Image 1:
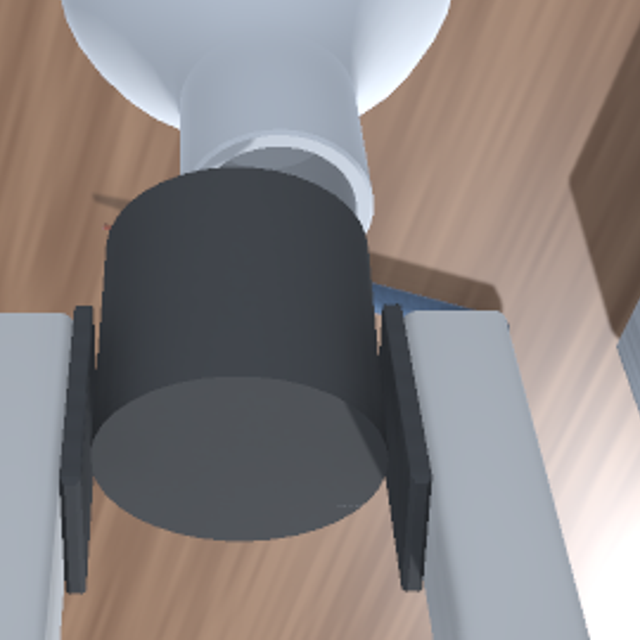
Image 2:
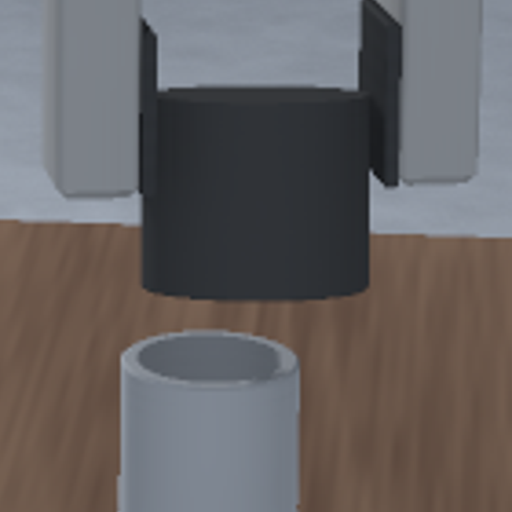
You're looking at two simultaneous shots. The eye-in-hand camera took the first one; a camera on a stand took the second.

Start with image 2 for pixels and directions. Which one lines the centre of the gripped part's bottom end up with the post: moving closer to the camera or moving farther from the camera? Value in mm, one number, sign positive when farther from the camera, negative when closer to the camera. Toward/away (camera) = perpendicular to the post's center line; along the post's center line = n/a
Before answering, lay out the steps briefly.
Image 2: leading end at (254,287), post at (210,358)
Image 1: leading end at (236,251), post at (276,211)
Let g be the gap along the axis, d the offset away from image 2's camera, and s the offset to the right in image 2
s ≈ 4.7 mm
In image 2 it looks 7.7 mm out along the axis: 0.94 g + 0.33 d = 7.7
In image 1 it looks 3.4 mm out along the axis: 0.65 g + 0.73 d - 0.22 s = 3.4
Solving: g = 8.8 mm, d = -1.8 mm
=> 1.8
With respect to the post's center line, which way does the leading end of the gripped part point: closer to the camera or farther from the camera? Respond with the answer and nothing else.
Closer
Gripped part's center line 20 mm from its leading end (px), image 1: (238,454)
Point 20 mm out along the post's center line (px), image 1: (289,365)
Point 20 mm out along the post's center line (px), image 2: (212,181)
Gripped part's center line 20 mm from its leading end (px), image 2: (254,101)
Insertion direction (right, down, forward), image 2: [0.01, 0.97, 0.25]
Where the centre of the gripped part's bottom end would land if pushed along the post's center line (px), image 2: (253,364)
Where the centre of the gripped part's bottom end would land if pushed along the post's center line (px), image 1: (234,190)
